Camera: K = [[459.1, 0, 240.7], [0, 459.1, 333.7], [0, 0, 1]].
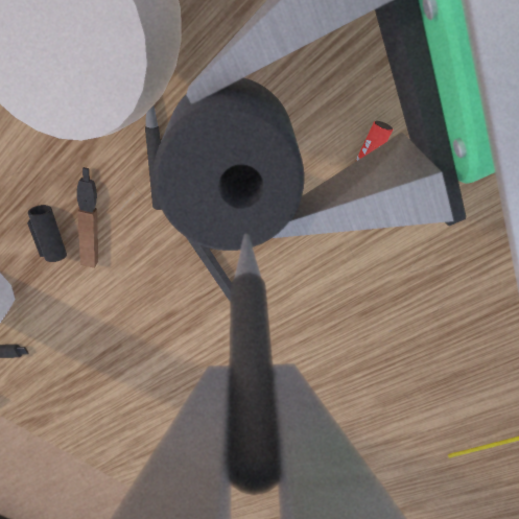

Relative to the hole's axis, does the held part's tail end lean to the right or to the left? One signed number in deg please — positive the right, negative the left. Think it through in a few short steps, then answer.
Leading end at (246, 236)
50 mm back along its center line: (251, 379)
If it were straight, that would be at (249, 379)
The difference has a component of 1.4 px to the right
At about 5.96 px/mm, that's 1.4 / 5.96 = 0.2 mm
Its tail end leans asin(0.2 / 50) = 0° that way
=> 0
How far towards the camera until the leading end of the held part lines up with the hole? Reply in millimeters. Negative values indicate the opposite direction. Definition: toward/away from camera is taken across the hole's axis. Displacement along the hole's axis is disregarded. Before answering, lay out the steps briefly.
Leading end at (246, 236), hole at (241, 187)
Gap along the axis ≈ 24.3 mm
Pushed straight in, it lands at (245, 196)
Its miss has a component of 9.3 px further from the camera
Scale that way ≈ 3.33 px/mm
Offset = 9.3 / 3.33 = 2.8 mm
=> 2.8
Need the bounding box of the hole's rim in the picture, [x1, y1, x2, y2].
[218, 164, 263, 208]
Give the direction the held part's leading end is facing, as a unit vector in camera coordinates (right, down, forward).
[-0.01, -0.64, 0.77]
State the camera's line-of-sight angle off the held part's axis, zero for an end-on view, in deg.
28
